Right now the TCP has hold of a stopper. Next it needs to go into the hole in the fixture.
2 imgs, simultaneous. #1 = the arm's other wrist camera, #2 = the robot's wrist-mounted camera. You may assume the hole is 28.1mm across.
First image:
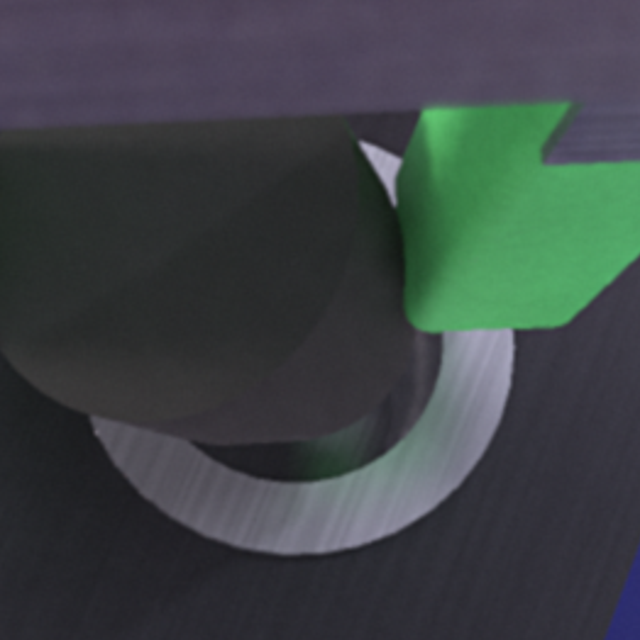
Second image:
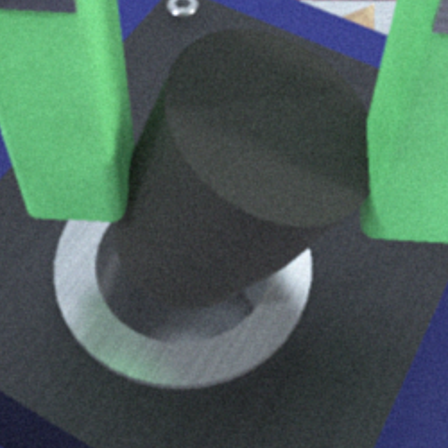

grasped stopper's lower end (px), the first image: (295, 319)
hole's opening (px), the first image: (291, 334)
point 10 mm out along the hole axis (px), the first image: (300, 307)
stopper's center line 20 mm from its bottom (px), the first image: (219, 264)
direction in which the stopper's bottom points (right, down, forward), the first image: [0.42, 0.21, 0.88]
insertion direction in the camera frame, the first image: [0.05, 0.24, 0.97]
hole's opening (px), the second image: (183, 259)
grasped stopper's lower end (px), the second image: (183, 241)
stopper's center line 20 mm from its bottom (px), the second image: (233, 176)
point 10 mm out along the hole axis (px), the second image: (181, 227)
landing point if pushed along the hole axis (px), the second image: (184, 259)
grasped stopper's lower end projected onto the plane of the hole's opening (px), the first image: (290, 334)

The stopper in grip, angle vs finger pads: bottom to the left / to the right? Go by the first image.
right

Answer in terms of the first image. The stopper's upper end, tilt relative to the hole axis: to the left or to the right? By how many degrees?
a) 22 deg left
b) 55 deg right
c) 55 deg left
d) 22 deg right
a

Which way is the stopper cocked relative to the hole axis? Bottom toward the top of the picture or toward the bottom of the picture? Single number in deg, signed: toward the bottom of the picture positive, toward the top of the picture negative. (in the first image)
0

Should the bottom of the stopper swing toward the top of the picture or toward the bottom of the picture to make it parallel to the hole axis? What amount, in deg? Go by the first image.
0 deg

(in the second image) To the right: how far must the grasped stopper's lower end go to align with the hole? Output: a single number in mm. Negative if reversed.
-0.1
